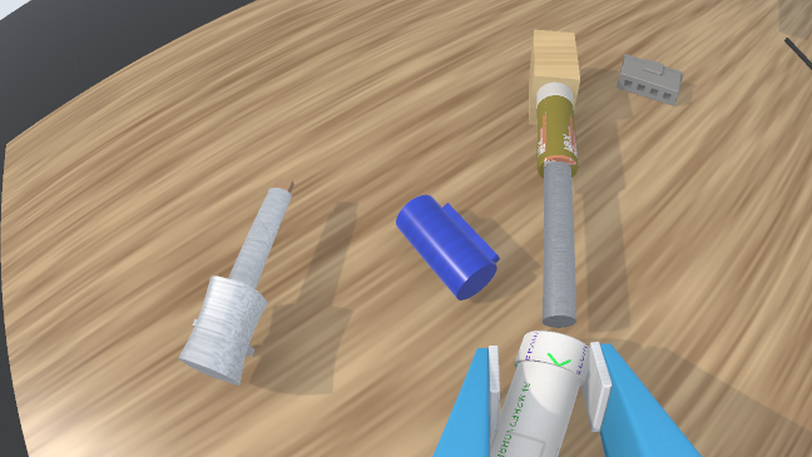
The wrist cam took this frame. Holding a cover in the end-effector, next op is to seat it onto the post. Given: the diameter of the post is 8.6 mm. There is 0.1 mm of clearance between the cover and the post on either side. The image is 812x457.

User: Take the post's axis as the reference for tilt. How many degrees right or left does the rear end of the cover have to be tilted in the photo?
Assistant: 15° right.
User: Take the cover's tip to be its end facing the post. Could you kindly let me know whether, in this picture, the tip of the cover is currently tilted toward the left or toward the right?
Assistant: The tip is tilted toward the right.
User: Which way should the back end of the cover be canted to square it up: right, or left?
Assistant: It should be canted right.
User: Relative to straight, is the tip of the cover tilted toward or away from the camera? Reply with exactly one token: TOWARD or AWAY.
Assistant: AWAY
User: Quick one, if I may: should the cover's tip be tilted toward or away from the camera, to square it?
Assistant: Toward
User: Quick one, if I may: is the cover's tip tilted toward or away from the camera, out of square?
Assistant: Away
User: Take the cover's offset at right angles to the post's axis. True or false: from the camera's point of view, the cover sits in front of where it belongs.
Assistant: False
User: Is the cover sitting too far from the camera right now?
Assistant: Yes
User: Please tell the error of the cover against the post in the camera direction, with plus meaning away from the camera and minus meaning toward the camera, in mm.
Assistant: +3.4 mm
